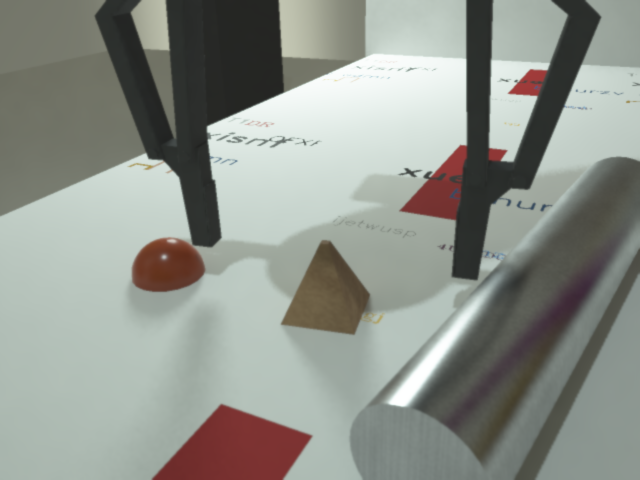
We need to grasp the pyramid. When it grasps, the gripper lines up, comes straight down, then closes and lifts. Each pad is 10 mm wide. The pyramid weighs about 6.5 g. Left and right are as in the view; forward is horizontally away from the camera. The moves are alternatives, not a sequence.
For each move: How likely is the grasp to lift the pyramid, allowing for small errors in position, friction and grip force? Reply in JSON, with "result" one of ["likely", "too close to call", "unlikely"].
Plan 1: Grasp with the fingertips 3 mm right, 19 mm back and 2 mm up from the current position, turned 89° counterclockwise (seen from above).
{"result": "likely"}
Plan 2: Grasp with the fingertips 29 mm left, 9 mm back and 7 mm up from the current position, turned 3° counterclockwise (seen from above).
{"result": "likely"}
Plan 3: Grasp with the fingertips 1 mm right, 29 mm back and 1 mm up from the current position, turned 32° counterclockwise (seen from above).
{"result": "unlikely"}
